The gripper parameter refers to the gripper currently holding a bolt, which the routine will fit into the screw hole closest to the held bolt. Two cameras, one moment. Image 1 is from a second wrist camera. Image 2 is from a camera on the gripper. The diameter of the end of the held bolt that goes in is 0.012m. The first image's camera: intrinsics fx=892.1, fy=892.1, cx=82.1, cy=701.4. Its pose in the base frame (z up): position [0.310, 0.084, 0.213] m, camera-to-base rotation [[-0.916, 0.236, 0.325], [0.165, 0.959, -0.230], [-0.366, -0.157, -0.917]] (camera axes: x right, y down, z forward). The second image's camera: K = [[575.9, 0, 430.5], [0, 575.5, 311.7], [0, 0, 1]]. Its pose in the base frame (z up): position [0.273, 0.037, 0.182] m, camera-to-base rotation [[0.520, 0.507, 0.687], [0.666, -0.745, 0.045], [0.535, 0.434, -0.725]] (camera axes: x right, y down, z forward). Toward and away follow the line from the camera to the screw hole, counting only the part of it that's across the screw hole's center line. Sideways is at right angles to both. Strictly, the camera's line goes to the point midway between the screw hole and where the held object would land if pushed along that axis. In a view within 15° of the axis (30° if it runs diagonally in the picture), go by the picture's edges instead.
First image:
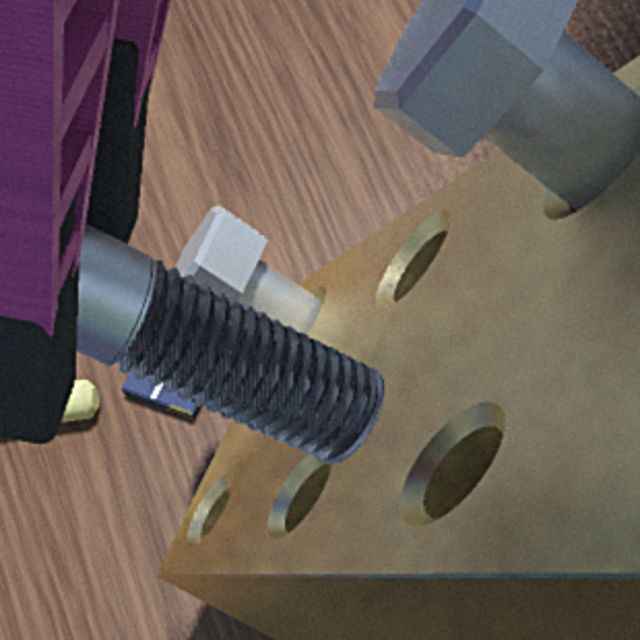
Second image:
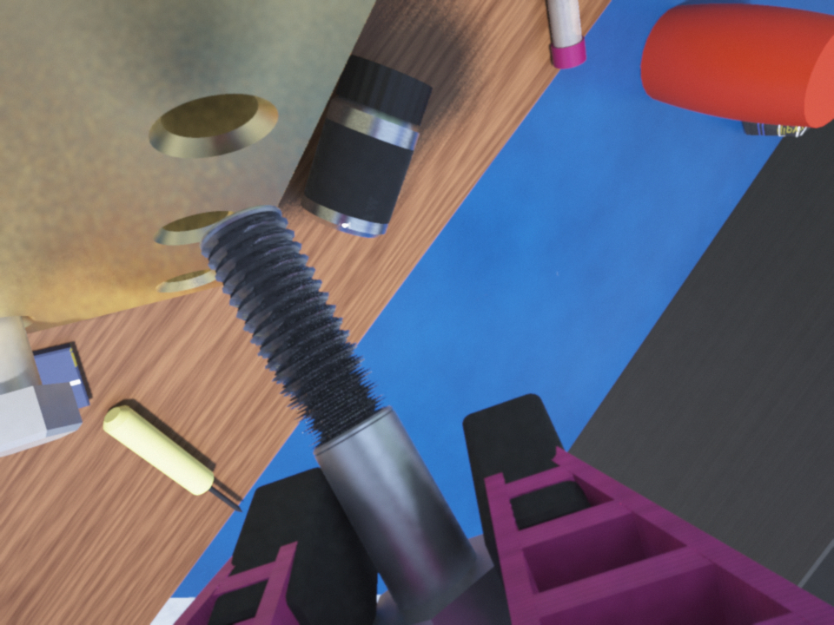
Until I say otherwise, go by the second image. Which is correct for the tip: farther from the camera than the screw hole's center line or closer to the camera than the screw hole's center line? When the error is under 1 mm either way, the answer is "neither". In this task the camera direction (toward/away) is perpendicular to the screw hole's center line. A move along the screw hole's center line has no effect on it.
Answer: Farther

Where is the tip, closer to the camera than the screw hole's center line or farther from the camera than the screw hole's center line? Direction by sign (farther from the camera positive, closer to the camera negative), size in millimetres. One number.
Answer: +4

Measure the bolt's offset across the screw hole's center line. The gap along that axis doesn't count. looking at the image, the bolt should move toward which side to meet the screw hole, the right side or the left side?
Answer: the right side

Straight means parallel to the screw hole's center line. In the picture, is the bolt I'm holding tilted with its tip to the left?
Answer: Yes

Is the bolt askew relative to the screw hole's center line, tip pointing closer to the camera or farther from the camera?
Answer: Farther
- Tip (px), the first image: (352, 417)
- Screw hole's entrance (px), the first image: (449, 464)
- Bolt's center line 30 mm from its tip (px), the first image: (133, 314)
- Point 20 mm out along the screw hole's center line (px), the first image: (315, 378)
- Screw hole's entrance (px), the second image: (216, 128)
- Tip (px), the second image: (240, 227)
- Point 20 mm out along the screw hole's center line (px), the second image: (266, 274)
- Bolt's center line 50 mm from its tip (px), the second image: (428, 564)
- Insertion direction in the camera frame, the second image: [-0.34, -0.94, 0.06]
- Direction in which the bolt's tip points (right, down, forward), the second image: [-0.50, -0.86, 0.08]
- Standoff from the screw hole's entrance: 12 mm
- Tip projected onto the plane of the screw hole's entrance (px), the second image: (211, 143)
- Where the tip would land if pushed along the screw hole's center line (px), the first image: (429, 466)
